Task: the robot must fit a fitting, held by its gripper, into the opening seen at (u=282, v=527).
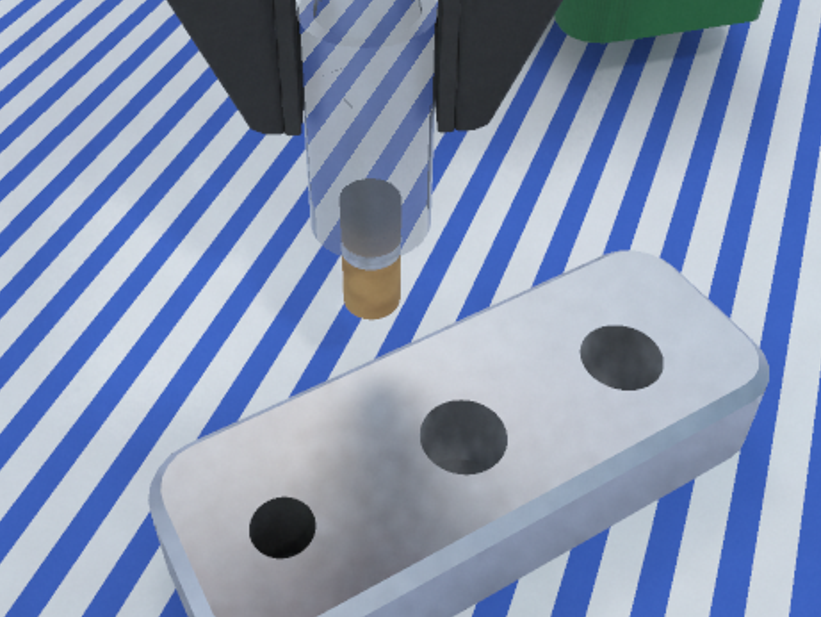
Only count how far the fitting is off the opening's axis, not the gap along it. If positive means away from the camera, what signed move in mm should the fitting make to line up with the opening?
-21.1 mm

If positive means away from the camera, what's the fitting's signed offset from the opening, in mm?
+21.1 mm

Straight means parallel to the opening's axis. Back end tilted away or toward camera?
away

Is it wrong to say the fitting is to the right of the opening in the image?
No

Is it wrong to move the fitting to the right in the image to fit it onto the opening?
Yes

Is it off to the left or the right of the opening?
right
